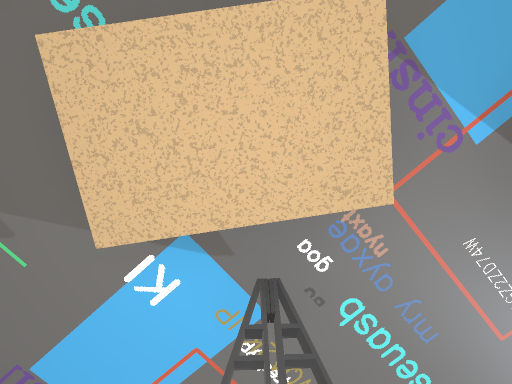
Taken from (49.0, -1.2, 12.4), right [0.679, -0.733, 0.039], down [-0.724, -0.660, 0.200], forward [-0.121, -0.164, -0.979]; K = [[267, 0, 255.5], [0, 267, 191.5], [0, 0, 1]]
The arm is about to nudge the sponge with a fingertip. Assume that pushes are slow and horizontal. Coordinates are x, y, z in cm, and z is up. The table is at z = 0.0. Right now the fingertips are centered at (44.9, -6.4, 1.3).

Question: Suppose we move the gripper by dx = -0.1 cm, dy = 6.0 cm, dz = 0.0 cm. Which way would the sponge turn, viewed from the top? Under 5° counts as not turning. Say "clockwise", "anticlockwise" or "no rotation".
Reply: clockwise

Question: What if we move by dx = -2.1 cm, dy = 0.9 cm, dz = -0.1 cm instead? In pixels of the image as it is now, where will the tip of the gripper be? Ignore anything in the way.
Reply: (223, 302)
